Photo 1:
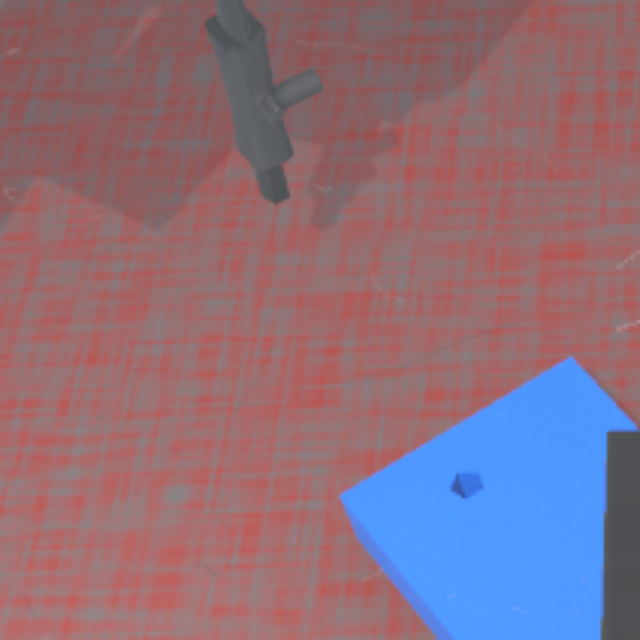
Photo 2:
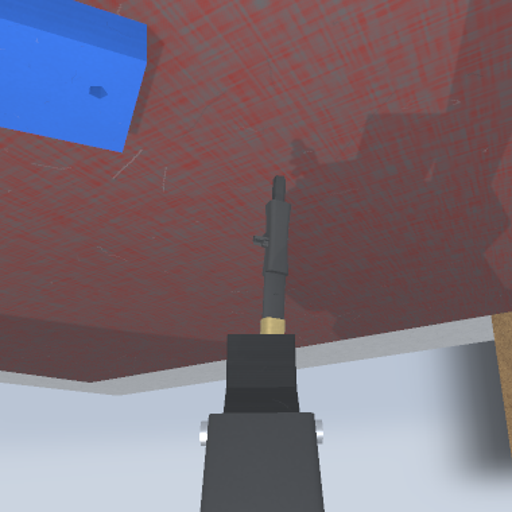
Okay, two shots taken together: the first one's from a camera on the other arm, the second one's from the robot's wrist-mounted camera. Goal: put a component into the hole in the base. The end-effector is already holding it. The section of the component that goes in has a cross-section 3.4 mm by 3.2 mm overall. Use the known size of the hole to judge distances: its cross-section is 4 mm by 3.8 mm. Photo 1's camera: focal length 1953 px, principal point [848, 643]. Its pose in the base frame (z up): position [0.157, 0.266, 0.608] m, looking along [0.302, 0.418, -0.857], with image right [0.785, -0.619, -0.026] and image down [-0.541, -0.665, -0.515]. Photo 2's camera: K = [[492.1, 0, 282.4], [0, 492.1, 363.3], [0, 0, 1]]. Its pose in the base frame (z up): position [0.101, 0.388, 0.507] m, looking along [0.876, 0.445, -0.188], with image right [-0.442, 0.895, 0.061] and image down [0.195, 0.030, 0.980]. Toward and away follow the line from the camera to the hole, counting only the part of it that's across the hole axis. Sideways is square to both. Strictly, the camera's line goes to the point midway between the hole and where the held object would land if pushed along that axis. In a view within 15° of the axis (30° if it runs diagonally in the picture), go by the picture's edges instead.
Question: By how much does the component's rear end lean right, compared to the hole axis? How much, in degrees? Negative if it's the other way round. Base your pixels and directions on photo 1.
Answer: 5
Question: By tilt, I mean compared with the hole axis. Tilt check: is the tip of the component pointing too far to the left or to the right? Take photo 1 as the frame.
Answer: left
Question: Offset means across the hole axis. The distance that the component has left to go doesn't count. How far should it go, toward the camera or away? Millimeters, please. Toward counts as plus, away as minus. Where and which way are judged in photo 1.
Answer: +44 mm
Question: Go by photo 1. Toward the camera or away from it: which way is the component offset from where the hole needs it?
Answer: Away
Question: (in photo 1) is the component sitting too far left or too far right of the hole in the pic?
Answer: too far left
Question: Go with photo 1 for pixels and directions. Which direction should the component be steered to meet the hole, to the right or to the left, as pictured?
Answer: It should be steered to the right.
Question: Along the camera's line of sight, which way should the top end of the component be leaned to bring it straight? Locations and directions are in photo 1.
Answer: Away from the camera
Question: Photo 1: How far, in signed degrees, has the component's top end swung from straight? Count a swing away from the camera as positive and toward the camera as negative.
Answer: -3°
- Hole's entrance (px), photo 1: [467, 484]
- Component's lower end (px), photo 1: [276, 194]
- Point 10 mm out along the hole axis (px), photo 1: [449, 431]
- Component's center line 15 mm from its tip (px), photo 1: [253, 102]
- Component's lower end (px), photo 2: [279, 178]
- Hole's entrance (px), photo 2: [97, 92]
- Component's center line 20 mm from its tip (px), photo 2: [276, 252]
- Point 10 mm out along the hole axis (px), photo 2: [97, 133]
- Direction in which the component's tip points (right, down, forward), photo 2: [0.04, -0.99, 0.16]
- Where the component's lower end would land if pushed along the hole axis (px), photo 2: [277, 147]
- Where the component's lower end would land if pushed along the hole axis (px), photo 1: [296, 245]
